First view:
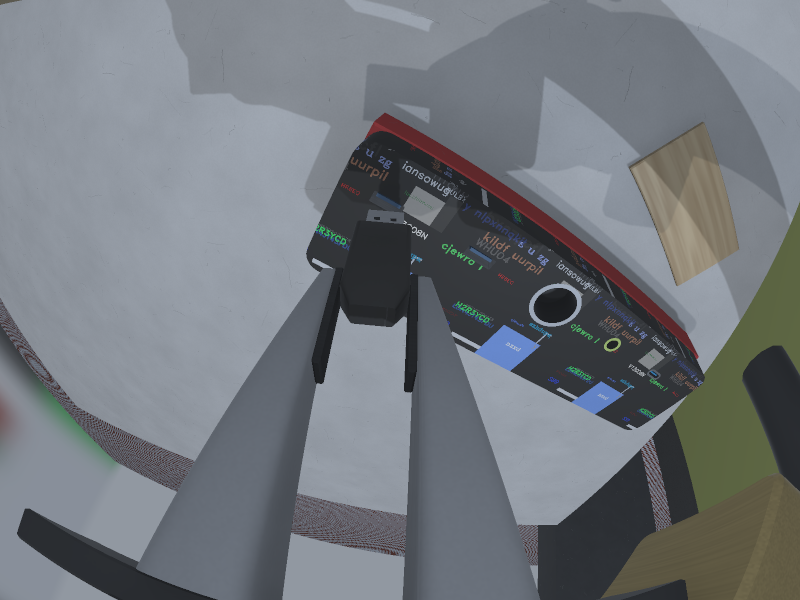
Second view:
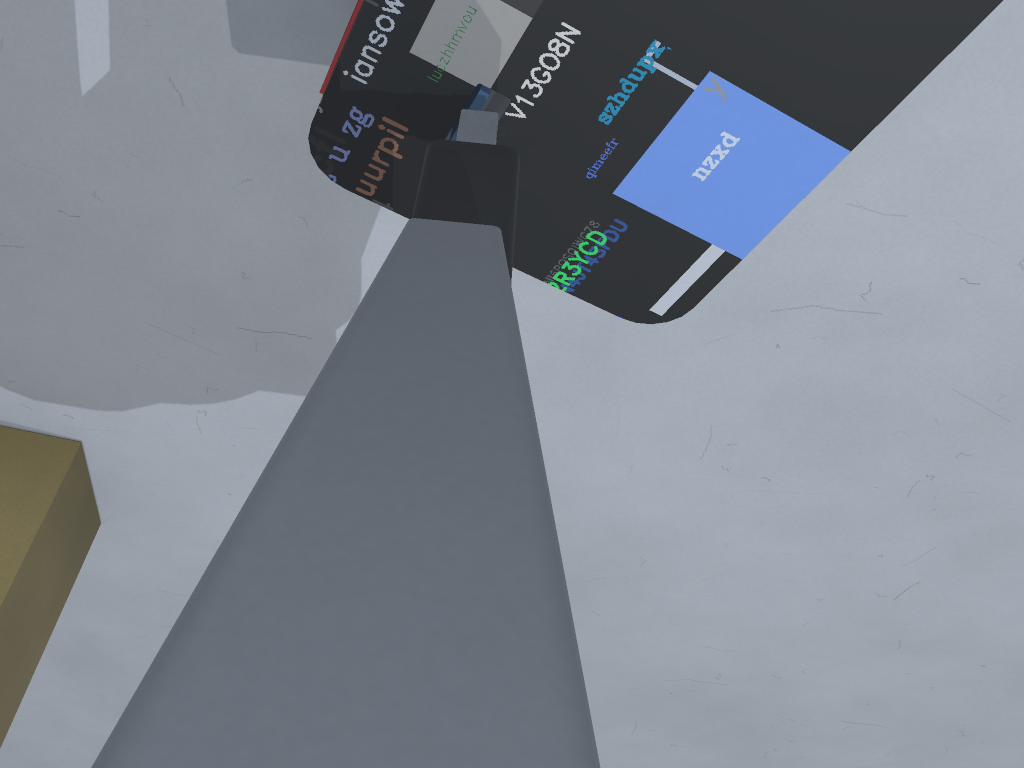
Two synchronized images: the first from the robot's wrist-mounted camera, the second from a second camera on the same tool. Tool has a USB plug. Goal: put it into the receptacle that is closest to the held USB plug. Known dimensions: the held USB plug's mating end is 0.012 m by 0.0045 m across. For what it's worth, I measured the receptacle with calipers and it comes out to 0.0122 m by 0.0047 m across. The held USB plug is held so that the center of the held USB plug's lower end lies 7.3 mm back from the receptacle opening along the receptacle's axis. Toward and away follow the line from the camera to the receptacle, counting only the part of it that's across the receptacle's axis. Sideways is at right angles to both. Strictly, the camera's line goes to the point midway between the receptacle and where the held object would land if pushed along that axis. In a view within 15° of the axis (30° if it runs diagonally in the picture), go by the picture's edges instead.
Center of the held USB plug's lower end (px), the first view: [386, 216]
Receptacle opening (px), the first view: [386, 203]
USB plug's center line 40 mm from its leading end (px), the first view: [374, 295]
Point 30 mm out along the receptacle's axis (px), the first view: [366, 246]
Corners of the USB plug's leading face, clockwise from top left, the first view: [368, 209], [404, 212], [403, 223], [368, 220]
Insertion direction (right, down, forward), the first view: [0.16, -0.62, 0.77]
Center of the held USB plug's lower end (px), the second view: [477, 154]
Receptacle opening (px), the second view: [473, 126]
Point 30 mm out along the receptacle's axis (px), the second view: [437, 286]
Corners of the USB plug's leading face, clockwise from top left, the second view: [461, 107], [498, 111], [491, 197], [456, 194]
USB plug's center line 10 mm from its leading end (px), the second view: [471, 197]
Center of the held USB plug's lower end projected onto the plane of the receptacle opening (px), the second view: [484, 119]
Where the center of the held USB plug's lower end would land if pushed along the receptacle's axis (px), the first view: [390, 207]
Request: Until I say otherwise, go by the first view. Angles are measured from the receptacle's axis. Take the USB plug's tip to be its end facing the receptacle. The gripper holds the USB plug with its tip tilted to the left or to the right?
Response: The tip is tilted to the left.
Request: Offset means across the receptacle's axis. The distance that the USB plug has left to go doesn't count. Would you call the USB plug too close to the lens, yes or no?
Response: No
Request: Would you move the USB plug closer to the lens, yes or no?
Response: Yes
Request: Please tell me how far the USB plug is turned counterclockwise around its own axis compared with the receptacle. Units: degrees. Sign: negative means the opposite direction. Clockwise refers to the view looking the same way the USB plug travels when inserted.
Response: 23
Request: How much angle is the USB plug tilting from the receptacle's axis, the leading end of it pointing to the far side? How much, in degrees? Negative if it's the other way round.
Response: -1
